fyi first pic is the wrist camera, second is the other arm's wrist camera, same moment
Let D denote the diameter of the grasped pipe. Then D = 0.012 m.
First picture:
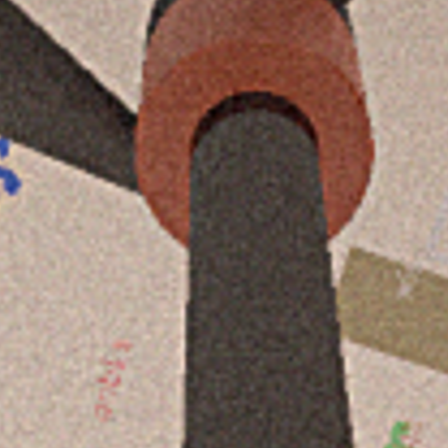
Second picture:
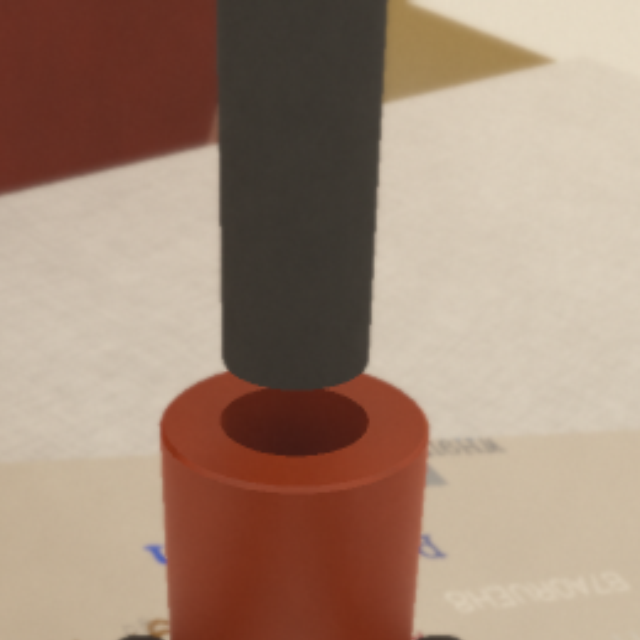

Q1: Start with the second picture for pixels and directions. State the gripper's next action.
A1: It's lined up and straight, so push it straight in.
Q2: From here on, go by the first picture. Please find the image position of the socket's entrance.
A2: (254, 155)
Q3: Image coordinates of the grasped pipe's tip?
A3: (255, 175)
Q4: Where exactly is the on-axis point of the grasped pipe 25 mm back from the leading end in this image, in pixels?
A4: (259, 271)
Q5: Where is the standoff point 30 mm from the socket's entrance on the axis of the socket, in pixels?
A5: (259, 268)
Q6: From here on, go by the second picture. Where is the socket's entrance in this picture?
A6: (294, 419)
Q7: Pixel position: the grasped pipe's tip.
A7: (295, 356)
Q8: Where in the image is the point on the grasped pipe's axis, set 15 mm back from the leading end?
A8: (298, 172)
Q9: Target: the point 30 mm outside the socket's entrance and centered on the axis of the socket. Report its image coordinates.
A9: (301, 40)
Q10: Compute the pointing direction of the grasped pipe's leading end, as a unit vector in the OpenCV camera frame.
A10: [0.00, 0.82, 0.58]
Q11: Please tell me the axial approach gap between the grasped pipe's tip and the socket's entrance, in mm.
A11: 5.7
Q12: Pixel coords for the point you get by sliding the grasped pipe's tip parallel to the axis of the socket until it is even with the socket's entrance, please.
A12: (294, 419)
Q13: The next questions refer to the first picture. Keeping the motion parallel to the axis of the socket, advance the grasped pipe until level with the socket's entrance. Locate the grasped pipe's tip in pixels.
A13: (254, 155)
